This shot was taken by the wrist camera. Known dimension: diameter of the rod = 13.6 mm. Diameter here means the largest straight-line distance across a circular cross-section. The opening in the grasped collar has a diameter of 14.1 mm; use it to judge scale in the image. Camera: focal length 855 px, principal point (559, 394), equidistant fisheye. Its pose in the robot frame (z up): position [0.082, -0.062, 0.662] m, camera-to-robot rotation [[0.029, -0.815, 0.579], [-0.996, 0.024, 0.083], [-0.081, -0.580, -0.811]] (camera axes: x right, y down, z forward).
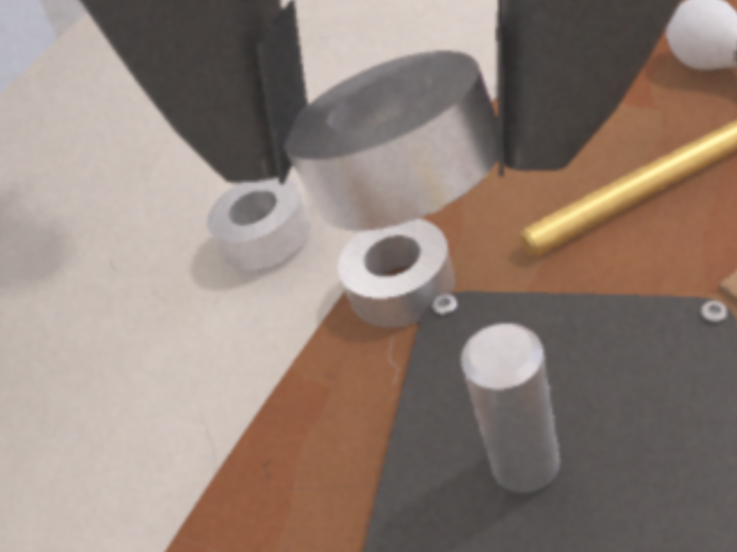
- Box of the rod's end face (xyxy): [469, 325, 532, 375]
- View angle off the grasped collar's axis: 64°

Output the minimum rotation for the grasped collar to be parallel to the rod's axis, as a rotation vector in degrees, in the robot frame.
[10, -8, 0]
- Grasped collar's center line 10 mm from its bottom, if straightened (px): (393, 110)
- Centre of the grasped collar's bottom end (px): (408, 170)

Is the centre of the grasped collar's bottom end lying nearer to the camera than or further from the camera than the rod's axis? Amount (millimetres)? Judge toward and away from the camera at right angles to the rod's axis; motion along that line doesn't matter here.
2.7 mm further
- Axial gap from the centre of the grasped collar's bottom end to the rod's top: 37.9 mm
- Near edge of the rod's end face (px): (507, 374)

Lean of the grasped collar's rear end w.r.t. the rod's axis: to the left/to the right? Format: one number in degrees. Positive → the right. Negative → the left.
-8

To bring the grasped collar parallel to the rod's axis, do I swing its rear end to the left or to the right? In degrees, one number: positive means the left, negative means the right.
-8

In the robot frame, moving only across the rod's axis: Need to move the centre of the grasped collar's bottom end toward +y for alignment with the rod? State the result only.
No
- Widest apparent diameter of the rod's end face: 64 px
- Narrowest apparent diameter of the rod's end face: 49 px

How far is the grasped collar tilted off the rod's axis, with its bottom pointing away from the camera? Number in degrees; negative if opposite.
-10

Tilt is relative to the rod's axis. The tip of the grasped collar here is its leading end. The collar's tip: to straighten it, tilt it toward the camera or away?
Away, by 10°.
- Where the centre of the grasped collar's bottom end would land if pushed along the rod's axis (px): (457, 347)

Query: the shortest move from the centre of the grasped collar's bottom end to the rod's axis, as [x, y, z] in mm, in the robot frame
[-0.7, -7.3, 0.0]
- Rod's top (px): (500, 349)
